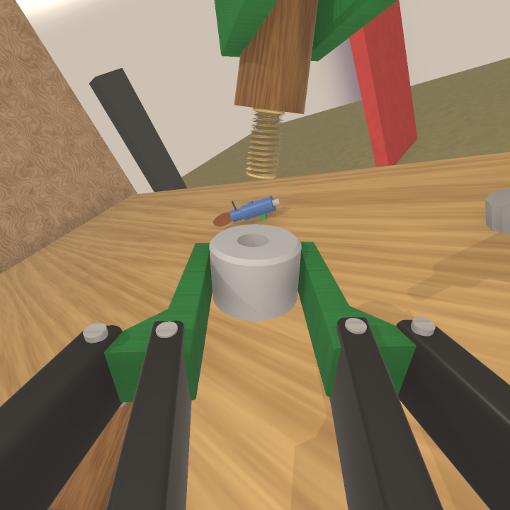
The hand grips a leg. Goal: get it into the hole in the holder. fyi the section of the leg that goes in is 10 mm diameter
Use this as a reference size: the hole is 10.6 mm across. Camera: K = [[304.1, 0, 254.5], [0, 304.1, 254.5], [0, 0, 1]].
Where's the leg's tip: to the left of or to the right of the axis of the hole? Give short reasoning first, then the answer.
Tip at (260, 175), hole at (252, 240)
Gap along the axis ≈ 20.0 mm
Pushed straight in, it lands at (260, 232)
Its miss has a component of 7.0 px to the right
Scale that way ≈ 2.92 px/mm
Offset = 7.0 / 2.92 = 2.4 mm
Answer: right
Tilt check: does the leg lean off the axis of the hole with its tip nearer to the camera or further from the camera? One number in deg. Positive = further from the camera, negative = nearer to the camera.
-2
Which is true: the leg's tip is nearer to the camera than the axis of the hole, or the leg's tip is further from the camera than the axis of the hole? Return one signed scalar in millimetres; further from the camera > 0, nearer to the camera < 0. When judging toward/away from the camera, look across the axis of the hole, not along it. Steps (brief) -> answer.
Tip at (260, 175), hole at (252, 240)
Gap along the axis ≈ 20.0 mm
Pushed straight in, it lands at (260, 232)
Its miss has a component of 7.4 px further from the camera
Scale that way ≈ 1.19 px/mm
Offset = 7.4 / 1.19 = 6.2 mm
Answer: 6.2
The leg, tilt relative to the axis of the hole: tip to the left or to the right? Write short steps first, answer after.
Tip at (260, 175)
30 mm back along its center line: (274, 67)
If it were straight, that would be at (262, 66)
The difference has a component of 12.2 px to the right
At about 3.6 px/mm, that's 12.2 / 3.6 = 3.4 mm
Its rear end leans asin(3.4 / 30) = 7° that way, so its tip points to the left
Answer: left
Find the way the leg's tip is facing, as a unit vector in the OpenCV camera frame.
[-0.12, 0.89, 0.43]
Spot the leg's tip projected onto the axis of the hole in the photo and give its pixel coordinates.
(253, 180)
